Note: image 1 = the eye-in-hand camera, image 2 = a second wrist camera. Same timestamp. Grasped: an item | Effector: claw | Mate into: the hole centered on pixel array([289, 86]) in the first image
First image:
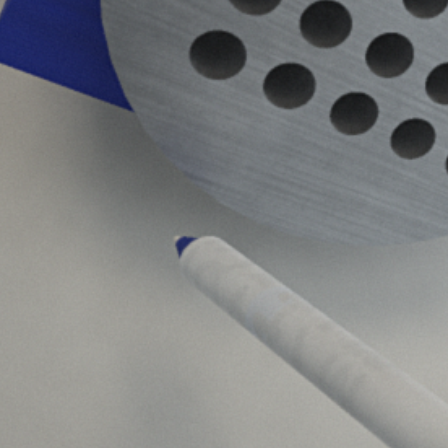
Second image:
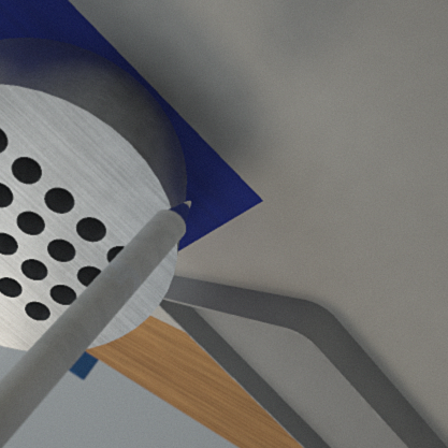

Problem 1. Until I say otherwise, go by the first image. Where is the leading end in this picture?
(176, 238)
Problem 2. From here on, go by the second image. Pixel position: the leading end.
(189, 202)
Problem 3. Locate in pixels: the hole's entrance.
(91, 229)
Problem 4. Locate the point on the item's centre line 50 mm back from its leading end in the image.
(102, 299)
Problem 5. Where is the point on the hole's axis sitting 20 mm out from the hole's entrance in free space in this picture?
(79, 265)
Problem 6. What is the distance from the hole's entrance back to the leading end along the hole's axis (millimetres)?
9.0 mm
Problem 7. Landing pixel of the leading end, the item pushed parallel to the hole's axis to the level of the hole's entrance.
(191, 186)
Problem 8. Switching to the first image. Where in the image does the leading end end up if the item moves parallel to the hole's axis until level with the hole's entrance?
(172, 215)
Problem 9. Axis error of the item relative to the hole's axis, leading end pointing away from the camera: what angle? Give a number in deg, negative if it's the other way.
+5
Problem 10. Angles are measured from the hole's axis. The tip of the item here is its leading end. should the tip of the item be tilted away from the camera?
no
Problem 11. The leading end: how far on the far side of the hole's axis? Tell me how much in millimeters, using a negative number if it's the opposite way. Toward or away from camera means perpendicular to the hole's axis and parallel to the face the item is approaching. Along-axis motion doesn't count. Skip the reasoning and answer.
+24.5
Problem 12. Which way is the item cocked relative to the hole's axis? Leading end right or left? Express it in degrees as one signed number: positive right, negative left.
-21
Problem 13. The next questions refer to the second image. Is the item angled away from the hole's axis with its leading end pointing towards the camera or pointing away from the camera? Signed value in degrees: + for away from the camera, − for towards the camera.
-5
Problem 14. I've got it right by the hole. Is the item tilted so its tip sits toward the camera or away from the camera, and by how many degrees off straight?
Tip toward the camera, 5°
